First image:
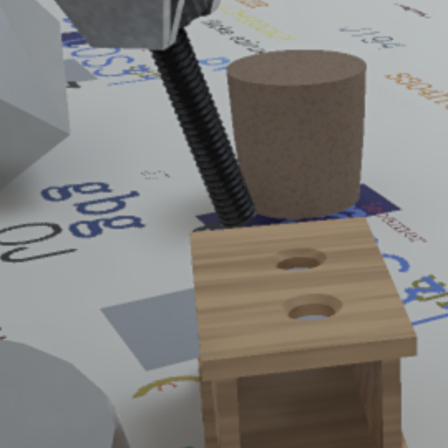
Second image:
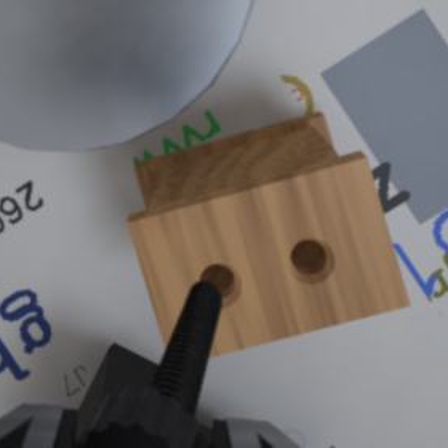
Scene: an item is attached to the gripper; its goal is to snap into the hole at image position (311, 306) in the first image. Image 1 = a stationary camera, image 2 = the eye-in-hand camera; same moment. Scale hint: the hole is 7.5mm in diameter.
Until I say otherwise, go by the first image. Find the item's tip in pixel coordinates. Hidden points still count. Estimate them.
(238, 217)
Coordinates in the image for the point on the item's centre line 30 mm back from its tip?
(171, 49)
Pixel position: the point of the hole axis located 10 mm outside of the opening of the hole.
(309, 248)
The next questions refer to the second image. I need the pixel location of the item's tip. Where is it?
(205, 298)
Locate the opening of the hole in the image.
(218, 285)
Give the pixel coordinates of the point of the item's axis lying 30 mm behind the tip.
(162, 429)
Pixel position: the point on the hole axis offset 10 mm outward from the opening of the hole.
(224, 324)
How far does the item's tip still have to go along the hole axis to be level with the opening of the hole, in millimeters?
17 mm
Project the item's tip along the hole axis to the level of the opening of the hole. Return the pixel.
(198, 238)
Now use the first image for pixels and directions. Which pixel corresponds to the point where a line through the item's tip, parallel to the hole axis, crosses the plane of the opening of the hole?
(244, 316)
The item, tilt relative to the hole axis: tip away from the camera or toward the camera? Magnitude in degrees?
Away, 12°
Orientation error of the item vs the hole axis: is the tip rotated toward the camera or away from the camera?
Away
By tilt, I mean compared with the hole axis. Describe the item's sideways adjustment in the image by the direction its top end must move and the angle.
Right, 15°
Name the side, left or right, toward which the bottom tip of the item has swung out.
right
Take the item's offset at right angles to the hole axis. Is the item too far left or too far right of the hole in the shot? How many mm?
Left, 10 mm
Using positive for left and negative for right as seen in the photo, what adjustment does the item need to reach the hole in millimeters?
-10 mm
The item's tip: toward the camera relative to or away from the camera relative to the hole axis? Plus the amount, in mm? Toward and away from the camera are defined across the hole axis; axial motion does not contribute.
Toward, 2 mm
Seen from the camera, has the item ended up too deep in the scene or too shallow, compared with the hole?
Too shallow
